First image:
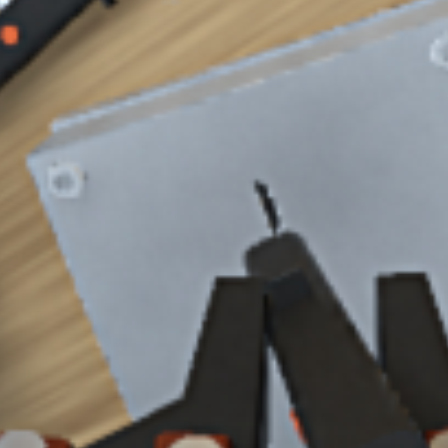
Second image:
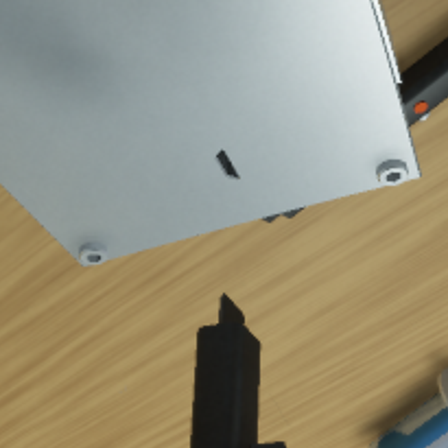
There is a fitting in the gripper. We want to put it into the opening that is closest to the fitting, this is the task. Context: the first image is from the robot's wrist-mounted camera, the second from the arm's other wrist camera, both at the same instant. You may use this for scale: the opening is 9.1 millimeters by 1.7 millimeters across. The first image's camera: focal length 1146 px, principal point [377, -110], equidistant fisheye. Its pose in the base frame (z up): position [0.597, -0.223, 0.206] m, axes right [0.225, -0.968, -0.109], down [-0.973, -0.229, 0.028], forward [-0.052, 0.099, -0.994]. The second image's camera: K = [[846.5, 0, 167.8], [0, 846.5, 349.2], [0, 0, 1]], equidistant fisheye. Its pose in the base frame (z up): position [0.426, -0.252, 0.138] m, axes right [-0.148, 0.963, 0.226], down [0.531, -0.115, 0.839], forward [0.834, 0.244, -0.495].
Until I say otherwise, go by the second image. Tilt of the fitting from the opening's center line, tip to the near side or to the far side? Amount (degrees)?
near side, 2°
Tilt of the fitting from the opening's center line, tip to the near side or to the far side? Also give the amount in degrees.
near side, 2°
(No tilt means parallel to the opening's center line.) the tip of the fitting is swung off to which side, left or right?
right
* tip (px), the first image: [278, 263]
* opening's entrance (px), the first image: [269, 208]
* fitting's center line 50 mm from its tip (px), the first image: [341, 397]
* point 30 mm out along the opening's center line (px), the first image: [264, 262]
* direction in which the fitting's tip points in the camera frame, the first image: [-0.20, 0.07, 0.98]
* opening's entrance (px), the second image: [226, 166]
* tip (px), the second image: [230, 304]
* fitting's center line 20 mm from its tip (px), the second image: [225, 416]
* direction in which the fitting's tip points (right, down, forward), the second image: [0.07, -0.91, 0.40]
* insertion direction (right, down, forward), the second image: [-0.05, -0.90, 0.44]
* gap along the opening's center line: 29.7 mm
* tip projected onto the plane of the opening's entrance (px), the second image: [216, 165]
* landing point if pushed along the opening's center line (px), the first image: [281, 210]
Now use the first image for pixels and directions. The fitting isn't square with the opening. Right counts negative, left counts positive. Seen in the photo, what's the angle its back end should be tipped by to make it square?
7°
